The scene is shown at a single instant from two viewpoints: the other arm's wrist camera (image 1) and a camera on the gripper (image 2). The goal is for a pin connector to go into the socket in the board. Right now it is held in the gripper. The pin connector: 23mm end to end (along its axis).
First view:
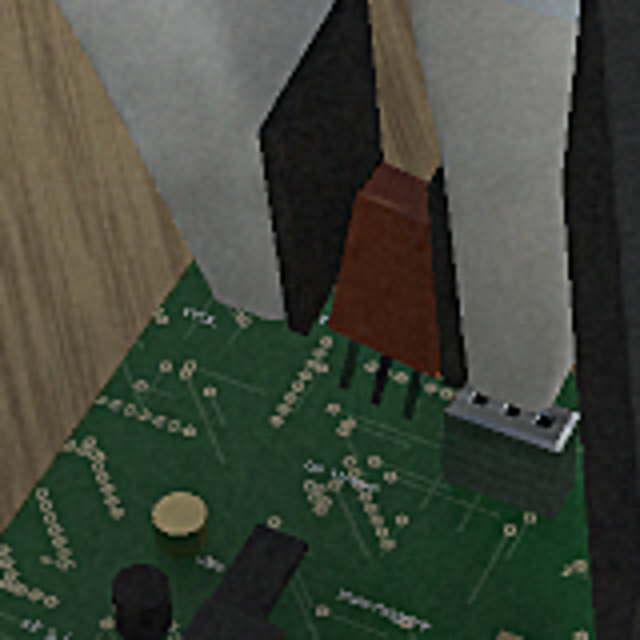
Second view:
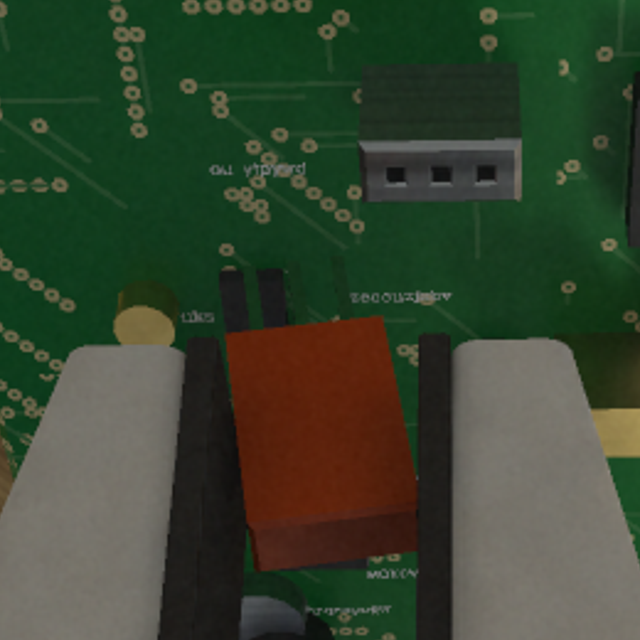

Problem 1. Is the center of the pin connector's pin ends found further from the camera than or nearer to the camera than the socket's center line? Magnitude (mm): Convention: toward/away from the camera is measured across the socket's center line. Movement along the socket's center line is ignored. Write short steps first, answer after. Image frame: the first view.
The first view: tip at [376, 400], socket at [512, 409]
The second view: tip at [293, 266], socket at [440, 175]
Let g be the gap along the axis, d the offset away from the first view's camera, and s the offset to the right in the first view
s ≈ -9.9 mm
In the first view it looks 0.0 mm out along the axis: 0.65 g + 0.76 d + 0.03 s = 0.0
In the second view it looks 5.2 mm out along the axis: 0.57 g - 0.75 d - 0.34 s = 5.2
Solving: g = 1.8 mm, d = -1.1 mm
So: Nearer, 1.1 mm
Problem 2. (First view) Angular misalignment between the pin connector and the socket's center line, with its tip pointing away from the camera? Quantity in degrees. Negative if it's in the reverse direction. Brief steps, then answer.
Tip at [376, 400]
20 mm back along its center line: [420, 224]
If it were straight, that would be at [378, 207]
The difference has a component of 12.9 px nearer to the camera
At about 10.68 px/mm, that's 12.9 / 10.68 = 1.2 mm
Its rear end leans asin(1.2 / 20) = 3° that way, so its tip points further from the camera
So: 3
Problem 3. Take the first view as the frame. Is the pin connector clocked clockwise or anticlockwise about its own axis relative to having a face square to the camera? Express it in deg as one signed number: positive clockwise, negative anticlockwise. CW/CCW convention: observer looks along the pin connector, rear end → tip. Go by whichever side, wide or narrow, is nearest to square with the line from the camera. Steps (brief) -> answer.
Across its tip, its midline runs from [340, 383] to [412, 417]
Square to the camera, that would run from [337, 390] to [415, 409]
So it's rolled about 14° clockwise
So: 14
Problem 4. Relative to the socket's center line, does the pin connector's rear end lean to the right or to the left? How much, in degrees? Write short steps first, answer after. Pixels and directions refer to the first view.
Tip at [376, 400]
20 mm back along its center line: [420, 224]
If it were straight, that would be at [378, 207]
The difference has a component of 42.5 px to the right
At about 14.83 px/mm, that's 42.5 / 14.83 = 2.9 mm
Its rear end leans asin(2.9 / 20) = 8° that way, so its tip points to the left
So: Right, 8°
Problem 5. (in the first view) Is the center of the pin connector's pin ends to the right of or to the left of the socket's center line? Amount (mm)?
Left, 9.9 mm
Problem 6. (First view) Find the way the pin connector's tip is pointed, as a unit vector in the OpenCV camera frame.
[-0.13, 0.58, 0.80]
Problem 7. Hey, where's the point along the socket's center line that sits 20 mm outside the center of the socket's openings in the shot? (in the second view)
[439, 412]
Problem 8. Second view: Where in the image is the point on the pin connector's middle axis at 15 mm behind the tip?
[321, 439]
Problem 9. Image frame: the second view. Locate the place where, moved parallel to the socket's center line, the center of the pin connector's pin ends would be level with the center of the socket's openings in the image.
[294, 248]
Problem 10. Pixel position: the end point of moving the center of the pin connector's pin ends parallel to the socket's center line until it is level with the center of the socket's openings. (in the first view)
[376, 415]
